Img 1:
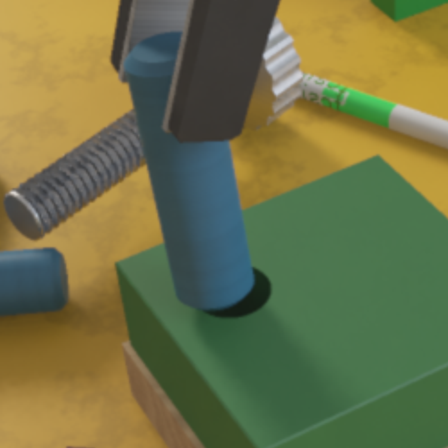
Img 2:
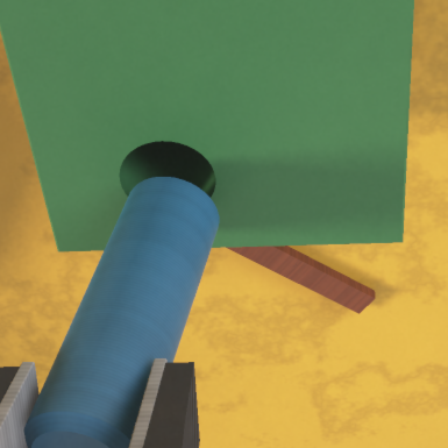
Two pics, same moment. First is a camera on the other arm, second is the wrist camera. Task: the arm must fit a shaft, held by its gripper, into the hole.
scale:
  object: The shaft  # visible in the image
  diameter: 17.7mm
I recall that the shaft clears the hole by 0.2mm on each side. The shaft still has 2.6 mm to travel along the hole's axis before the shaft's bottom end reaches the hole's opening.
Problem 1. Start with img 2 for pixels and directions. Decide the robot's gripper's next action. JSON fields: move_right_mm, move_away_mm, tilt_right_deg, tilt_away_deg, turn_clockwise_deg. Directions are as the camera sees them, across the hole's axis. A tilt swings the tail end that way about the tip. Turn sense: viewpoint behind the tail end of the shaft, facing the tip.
{"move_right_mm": -2.2, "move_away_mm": -4.1, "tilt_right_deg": 9, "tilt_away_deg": -2, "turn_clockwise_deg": 0}
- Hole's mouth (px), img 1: [231, 290]
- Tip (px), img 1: [216, 292]
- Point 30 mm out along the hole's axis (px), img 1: [220, 183]
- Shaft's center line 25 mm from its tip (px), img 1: [196, 195]
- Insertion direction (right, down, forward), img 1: [0.08, 0.66, 0.75]
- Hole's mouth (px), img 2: [167, 179]
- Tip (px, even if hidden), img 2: [175, 206]
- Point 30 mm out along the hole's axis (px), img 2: [150, 292]
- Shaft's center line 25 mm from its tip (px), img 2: [139, 300]
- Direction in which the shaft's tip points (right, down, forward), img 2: [0.14, -0.66, 0.74]
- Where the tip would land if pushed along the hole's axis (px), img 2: [177, 197]
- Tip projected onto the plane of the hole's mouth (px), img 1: [217, 301]
